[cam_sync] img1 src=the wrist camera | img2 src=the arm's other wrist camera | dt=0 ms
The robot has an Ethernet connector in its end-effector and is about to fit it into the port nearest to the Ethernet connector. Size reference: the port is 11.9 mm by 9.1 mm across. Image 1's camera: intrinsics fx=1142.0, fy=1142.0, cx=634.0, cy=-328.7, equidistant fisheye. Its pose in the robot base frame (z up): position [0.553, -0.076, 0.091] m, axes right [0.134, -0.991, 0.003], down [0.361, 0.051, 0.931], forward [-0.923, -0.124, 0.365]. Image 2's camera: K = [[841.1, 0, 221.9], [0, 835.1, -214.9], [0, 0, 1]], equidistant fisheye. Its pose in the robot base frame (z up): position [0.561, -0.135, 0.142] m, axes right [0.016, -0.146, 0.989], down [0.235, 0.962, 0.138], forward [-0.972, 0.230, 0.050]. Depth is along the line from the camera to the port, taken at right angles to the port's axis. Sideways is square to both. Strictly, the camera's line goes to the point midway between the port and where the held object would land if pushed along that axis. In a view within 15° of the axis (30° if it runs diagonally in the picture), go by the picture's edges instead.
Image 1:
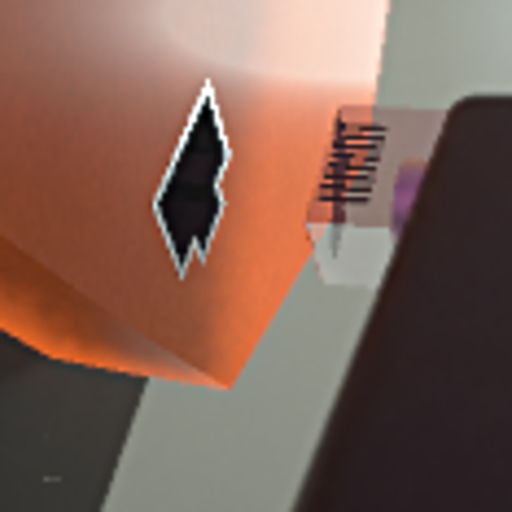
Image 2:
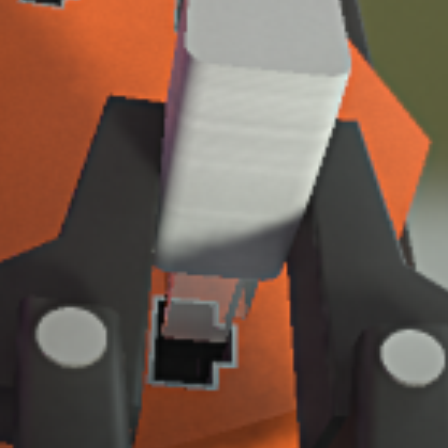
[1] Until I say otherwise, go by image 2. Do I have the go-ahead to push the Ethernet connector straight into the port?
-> Yes. It's lined up and straight, so push it straight in.
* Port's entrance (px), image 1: [193, 178]
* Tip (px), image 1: [328, 192]
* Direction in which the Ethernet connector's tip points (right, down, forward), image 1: [-1.00, 0.00, 0.00]
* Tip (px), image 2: [195, 298]
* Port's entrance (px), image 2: [184, 342]
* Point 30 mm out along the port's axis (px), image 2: [222, 188]
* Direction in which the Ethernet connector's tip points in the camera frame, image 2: [-0.15, 0.92, 0.36]
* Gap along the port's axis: 10.2 mm
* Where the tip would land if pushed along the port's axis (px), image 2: [184, 342]
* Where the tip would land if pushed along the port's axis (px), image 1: [193, 178]
